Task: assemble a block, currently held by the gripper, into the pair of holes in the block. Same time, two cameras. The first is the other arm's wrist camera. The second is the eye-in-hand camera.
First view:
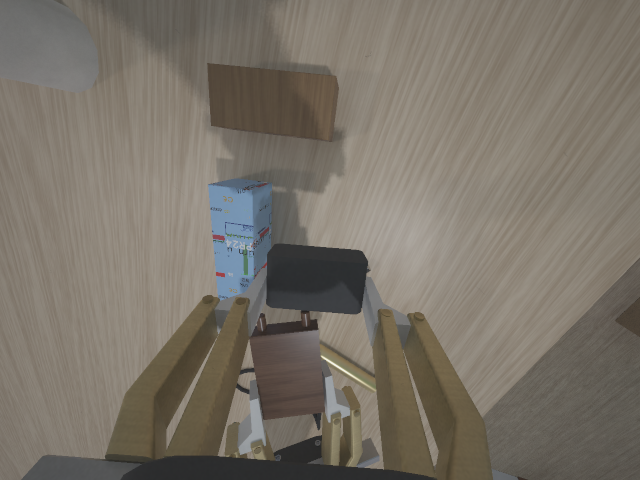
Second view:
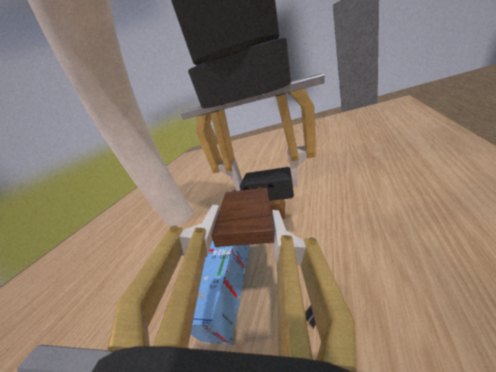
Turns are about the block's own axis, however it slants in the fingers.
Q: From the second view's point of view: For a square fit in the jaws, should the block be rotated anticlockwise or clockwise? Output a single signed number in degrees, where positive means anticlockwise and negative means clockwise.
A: -12
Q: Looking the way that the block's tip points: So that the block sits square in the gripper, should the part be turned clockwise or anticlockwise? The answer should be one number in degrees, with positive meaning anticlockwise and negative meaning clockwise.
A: -12
